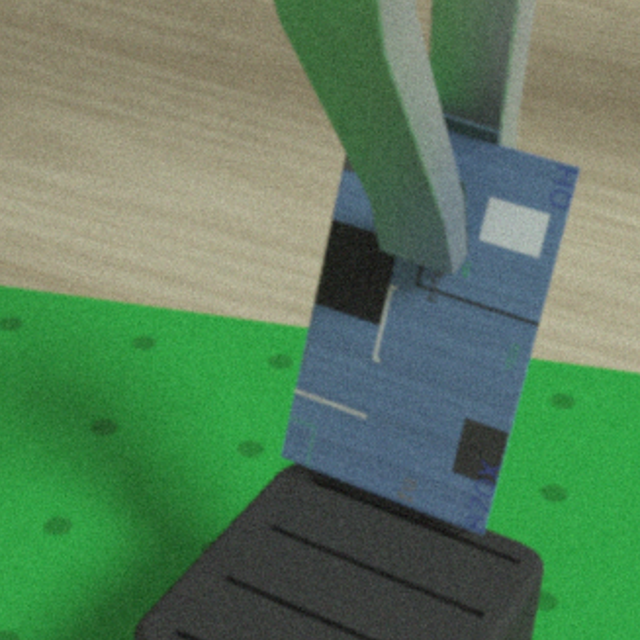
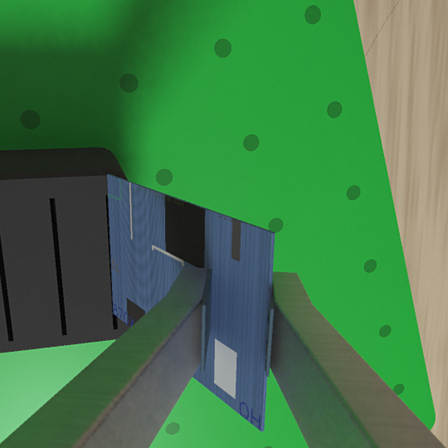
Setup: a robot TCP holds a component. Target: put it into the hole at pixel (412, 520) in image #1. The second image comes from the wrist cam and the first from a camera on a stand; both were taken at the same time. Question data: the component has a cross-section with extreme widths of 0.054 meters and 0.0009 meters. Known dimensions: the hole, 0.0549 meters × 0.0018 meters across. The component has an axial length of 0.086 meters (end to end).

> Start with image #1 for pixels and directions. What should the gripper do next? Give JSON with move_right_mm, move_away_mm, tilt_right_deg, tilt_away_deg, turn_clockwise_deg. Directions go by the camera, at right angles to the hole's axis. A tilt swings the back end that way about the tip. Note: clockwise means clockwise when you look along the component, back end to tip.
{"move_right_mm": 8.2, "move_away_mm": -3.4, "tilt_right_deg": -8, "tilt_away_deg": -20, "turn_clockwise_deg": -1}

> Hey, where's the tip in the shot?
x=379, y=494

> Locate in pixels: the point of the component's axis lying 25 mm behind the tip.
x=403, y=395

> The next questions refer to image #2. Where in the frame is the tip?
x=111, y=246

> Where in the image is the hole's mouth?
x=112, y=265

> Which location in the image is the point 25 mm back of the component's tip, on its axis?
x=144, y=266

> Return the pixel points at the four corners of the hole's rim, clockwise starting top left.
x=105, y=196, x=110, y=196, x=117, y=328, x=113, y=328

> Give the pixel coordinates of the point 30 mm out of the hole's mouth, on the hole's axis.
x=119, y=297

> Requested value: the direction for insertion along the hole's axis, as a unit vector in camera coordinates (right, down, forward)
[-0.25, -0.31, 0.92]

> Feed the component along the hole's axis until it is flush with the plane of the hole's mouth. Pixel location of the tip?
x=110, y=243

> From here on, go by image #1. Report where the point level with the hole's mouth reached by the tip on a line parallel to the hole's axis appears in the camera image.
x=378, y=507
